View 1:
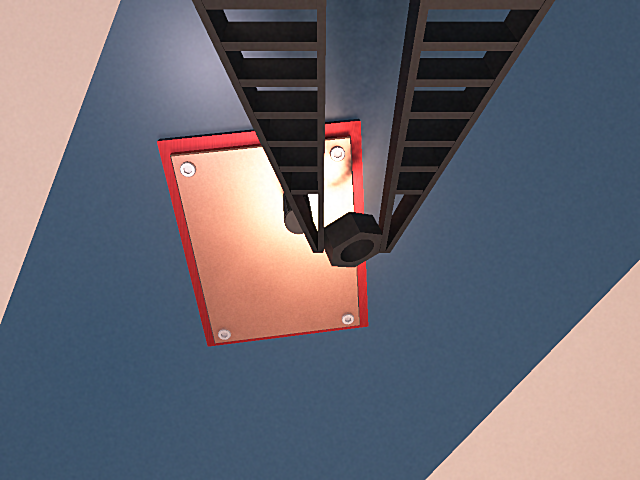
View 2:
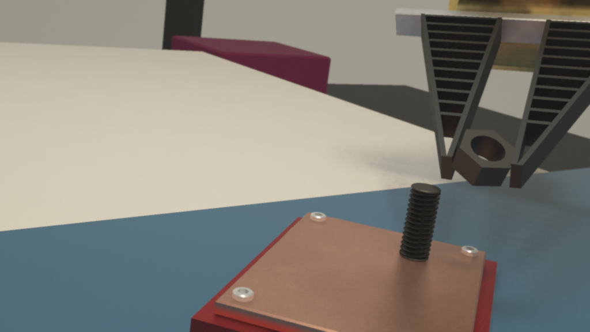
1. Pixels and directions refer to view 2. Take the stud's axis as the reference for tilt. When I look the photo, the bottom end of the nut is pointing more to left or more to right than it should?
left
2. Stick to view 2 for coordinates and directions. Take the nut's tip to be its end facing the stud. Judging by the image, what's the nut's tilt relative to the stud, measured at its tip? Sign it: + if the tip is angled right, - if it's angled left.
-11°
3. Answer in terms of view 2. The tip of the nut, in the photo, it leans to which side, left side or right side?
left
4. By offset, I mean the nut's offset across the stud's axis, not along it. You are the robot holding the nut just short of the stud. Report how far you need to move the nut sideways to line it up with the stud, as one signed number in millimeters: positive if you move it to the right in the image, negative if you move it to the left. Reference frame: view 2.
-15 mm
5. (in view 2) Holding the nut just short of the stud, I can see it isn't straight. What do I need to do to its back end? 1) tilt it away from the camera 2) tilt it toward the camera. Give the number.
1
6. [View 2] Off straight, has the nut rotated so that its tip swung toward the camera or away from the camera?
Away from the camera
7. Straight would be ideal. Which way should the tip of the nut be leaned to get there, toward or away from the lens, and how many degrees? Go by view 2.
Toward the lens, 29°
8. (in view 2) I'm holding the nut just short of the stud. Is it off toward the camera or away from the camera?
It's off toward the camera.
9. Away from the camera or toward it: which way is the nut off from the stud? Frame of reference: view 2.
toward
